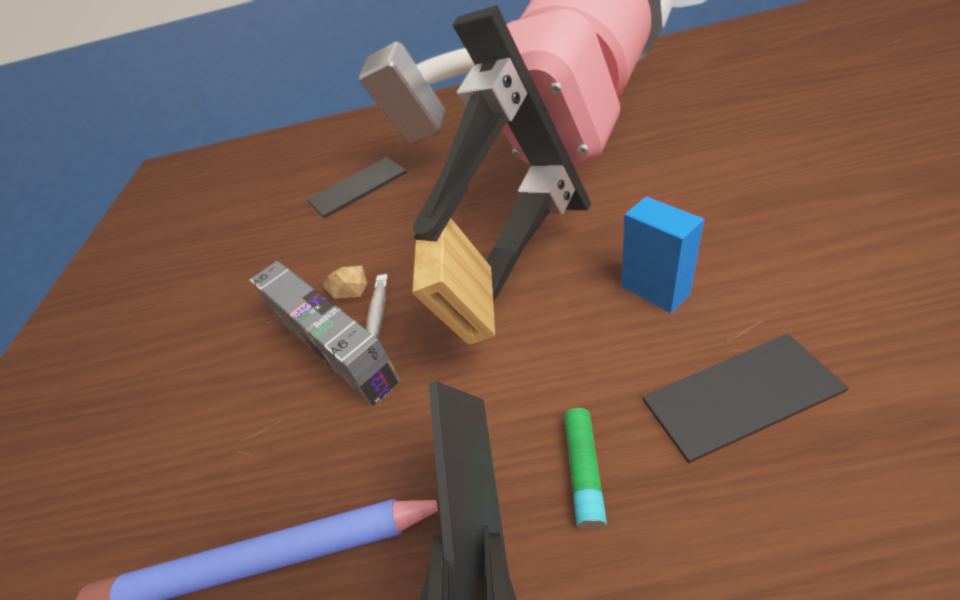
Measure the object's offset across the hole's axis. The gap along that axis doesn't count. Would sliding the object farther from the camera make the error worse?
No

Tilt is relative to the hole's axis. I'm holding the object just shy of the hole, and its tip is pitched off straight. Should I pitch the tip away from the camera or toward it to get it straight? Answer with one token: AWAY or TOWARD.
AWAY

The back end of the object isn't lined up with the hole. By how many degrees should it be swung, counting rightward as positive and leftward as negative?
-6°
